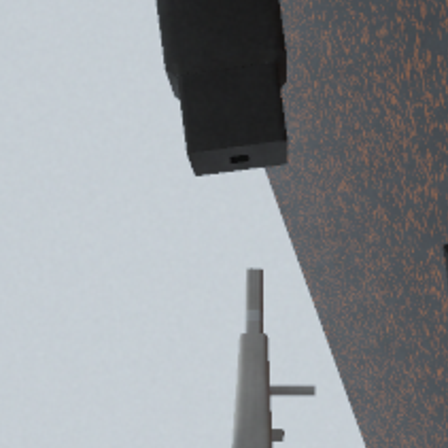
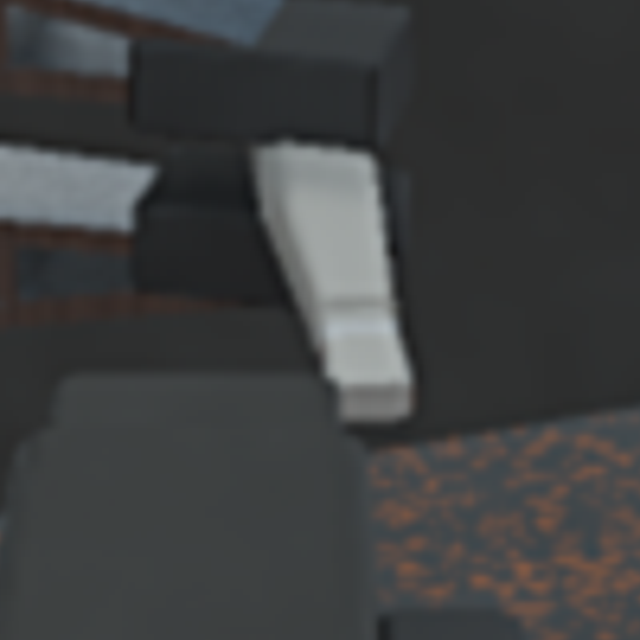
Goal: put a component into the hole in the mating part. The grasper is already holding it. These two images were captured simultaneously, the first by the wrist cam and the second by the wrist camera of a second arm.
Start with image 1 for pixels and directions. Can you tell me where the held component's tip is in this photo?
[254, 271]
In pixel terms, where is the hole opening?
[239, 159]
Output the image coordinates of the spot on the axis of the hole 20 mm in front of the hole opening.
[257, 293]
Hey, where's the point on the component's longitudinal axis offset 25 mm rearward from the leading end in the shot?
[252, 432]
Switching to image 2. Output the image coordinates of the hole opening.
[200, 492]
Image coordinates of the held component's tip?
[374, 400]
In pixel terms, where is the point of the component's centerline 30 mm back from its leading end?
[320, 198]
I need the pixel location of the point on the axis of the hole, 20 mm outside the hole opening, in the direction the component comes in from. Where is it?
[209, 377]
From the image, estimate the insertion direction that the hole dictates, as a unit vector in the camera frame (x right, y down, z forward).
[0.00, 0.31, -0.95]
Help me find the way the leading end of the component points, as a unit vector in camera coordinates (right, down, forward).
[0.11, 0.44, -0.89]
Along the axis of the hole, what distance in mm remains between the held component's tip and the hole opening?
15.5 mm
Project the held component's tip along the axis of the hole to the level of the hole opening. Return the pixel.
[377, 491]
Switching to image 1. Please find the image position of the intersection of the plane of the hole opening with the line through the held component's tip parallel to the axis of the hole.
[241, 173]
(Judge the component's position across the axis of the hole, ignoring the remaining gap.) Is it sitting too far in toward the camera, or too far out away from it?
Too far out away from it
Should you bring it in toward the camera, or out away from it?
In toward the camera
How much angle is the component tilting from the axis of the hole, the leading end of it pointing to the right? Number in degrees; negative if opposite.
8
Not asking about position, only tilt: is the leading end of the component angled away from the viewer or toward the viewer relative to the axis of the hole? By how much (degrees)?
away, 6°
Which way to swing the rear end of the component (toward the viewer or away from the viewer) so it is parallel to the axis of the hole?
away
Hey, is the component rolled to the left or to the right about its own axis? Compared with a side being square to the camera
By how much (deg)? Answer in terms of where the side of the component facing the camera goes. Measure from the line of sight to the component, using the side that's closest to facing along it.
Unclear from this view: somewhere between 21° left and 11° right. I'd look again from closer, or from another side.
